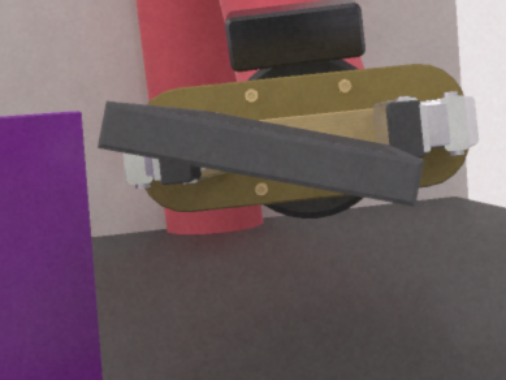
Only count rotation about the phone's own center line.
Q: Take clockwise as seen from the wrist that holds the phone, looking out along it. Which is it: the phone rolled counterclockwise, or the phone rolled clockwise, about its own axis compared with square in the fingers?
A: Counterclockwise
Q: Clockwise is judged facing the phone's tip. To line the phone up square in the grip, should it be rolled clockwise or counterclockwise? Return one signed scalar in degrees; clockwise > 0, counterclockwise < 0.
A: -17
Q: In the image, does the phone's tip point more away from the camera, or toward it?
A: Toward
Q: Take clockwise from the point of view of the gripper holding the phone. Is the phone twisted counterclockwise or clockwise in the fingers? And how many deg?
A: 17 degrees counterclockwise
